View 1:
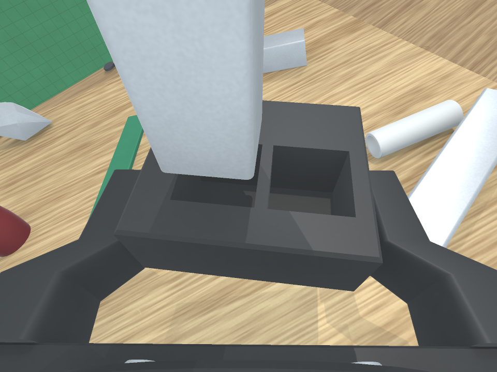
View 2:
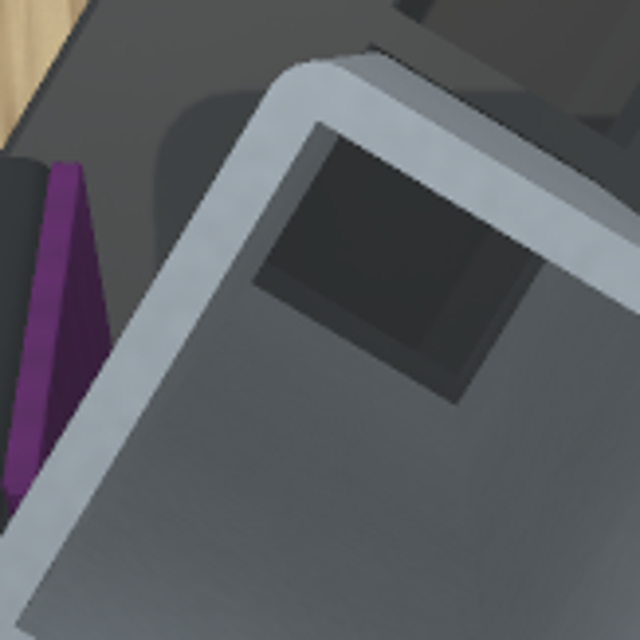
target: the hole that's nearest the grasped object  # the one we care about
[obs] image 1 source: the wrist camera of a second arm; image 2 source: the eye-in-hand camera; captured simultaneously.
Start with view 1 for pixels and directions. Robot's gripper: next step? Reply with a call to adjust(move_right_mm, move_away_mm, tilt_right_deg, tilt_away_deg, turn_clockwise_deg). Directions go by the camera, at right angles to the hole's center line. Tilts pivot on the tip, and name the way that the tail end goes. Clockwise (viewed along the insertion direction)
adjust(0.0, 0.0, 0, 0, 0)
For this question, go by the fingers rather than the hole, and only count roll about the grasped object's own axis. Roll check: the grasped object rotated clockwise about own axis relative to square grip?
yes
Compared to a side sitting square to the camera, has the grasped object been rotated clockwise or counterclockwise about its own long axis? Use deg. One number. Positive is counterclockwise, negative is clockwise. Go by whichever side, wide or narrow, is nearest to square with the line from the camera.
-18
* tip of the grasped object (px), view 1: [214, 141]
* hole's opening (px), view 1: [219, 170]
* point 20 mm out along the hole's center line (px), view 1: [209, 108]
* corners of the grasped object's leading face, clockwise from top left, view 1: [182, 109], [262, 114], [253, 180], [158, 172]
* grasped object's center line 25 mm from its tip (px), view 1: [195, 28]
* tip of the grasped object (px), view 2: [416, 242]
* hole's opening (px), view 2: [416, 230]
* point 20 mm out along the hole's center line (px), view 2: [415, 254]
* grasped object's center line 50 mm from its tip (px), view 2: [417, 337]
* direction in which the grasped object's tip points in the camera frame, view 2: [0.02, -0.09, 1.00]
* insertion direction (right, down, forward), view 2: [0.02, -0.09, 1.00]
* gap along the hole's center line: 10.6 mm
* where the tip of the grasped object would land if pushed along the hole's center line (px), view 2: [416, 230]
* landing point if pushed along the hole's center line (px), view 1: [219, 170]
